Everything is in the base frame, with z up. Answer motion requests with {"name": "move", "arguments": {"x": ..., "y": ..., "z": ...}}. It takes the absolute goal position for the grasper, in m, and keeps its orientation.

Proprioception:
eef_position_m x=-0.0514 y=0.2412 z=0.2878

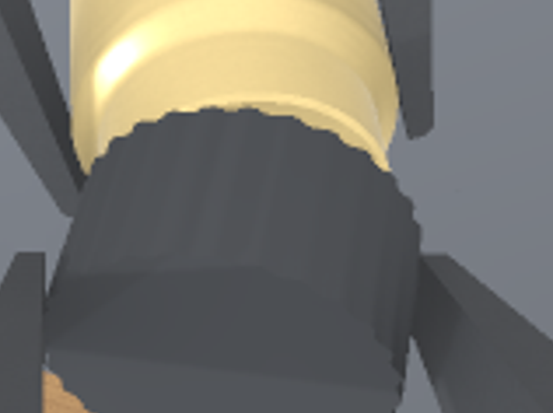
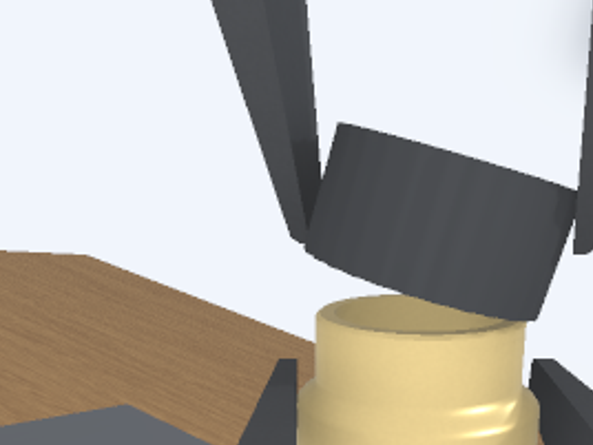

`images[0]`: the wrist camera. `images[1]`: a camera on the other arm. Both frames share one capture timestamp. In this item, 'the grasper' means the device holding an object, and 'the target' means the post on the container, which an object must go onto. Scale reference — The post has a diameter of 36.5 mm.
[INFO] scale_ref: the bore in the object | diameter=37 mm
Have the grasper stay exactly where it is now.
{"name": "move", "arguments": {"x": -0.0514, "y": 0.2412, "z": 0.2878}}
